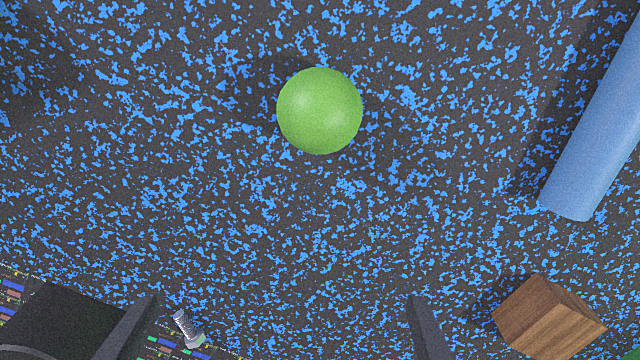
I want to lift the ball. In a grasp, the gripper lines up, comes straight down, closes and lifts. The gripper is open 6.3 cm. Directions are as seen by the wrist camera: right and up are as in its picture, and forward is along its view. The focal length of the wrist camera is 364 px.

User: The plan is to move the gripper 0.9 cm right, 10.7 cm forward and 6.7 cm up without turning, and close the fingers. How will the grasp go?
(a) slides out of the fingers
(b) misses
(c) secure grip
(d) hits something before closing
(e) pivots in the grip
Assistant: c

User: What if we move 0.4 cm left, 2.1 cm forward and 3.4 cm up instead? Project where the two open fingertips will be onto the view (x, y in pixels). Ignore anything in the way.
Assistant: [176, 171] and [378, 170]

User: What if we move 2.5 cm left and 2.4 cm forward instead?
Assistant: [112, 278] and [309, 278]

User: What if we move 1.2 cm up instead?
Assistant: [158, 255] and [406, 255]

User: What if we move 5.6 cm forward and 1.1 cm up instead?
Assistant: [219, 230] and [373, 230]

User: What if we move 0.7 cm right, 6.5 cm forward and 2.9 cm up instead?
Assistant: [241, 186] and [387, 186]
